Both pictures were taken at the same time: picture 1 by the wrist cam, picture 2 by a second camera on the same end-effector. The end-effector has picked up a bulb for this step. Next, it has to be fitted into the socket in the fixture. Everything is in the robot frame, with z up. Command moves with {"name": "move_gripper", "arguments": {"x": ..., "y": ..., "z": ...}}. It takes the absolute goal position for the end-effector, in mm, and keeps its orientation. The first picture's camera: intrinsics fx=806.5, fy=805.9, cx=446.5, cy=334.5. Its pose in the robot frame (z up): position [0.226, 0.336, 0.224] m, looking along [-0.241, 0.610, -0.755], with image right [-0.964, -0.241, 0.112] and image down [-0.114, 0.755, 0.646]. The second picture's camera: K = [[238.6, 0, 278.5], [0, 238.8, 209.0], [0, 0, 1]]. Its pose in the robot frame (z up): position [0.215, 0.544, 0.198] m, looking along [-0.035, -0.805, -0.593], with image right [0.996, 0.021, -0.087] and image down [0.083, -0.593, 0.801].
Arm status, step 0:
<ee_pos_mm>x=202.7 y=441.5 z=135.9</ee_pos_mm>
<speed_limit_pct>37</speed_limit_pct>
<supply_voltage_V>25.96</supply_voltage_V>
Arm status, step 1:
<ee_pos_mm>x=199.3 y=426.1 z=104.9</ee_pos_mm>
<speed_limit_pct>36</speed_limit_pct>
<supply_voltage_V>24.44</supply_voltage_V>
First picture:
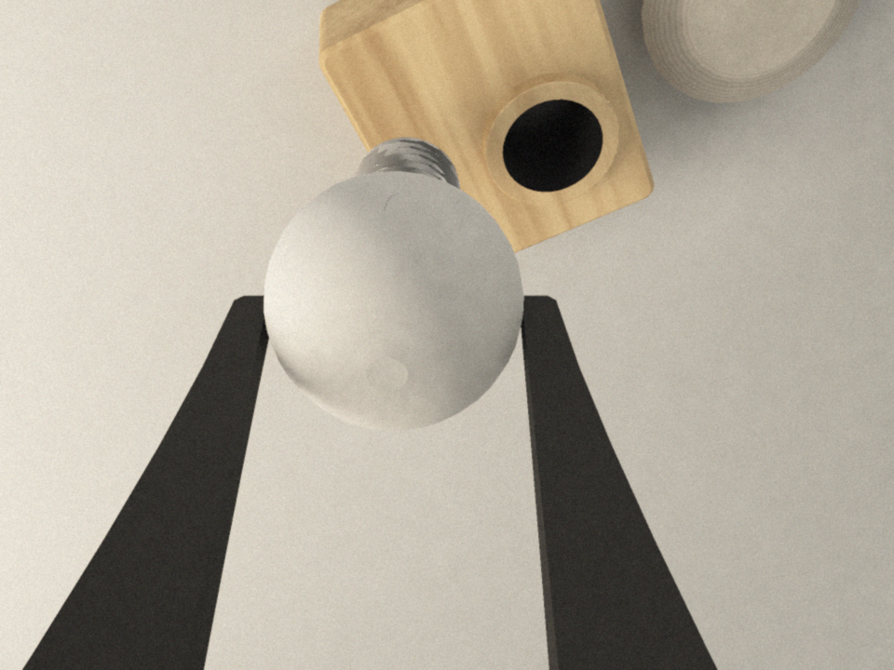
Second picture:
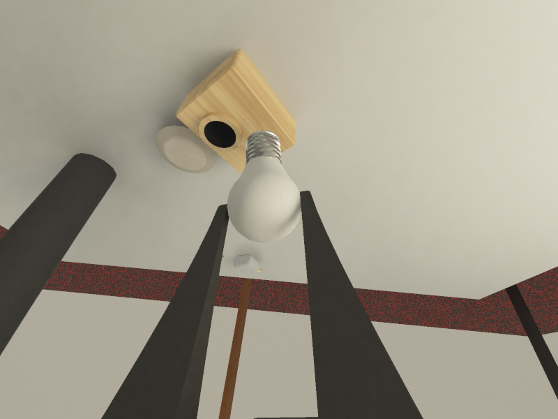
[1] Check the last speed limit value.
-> 36%
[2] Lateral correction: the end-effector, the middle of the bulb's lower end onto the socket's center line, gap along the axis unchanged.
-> {"name": "move_gripper", "arguments": {"x": 161.0, "y": 417.3, "z": 104.9}}
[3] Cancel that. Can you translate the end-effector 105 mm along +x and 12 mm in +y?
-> {"name": "move_gripper", "arguments": {"x": 304.3, "y": 438.1, "z": 104.9}}
